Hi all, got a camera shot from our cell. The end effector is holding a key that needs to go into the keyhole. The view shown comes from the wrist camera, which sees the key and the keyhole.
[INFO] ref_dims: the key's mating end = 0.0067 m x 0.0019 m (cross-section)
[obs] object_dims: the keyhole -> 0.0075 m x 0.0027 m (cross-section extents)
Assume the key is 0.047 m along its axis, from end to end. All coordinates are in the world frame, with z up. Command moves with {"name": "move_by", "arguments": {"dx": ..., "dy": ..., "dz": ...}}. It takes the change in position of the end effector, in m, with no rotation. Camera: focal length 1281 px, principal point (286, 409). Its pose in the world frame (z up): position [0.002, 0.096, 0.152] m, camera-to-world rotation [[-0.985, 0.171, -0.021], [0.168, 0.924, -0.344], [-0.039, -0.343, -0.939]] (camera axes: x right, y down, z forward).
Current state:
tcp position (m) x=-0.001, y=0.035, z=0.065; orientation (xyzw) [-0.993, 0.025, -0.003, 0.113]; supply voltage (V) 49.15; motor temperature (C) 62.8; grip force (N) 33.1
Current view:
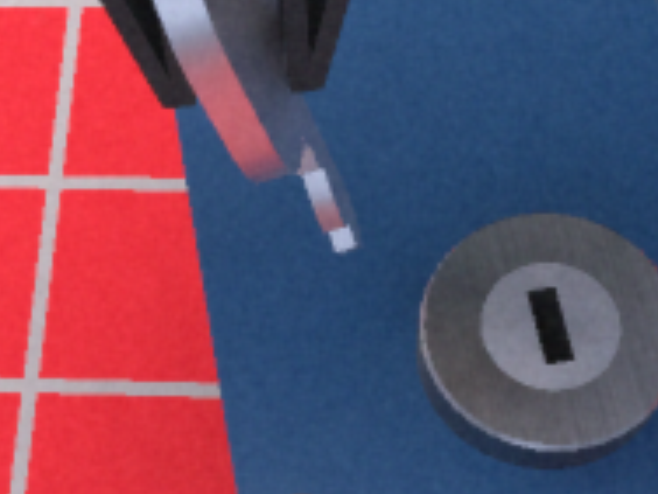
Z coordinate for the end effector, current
0.065

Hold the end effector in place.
{"name": "move_by", "arguments": {"dx": 0.000, "dy": 0.000, "dz": 0.000}}
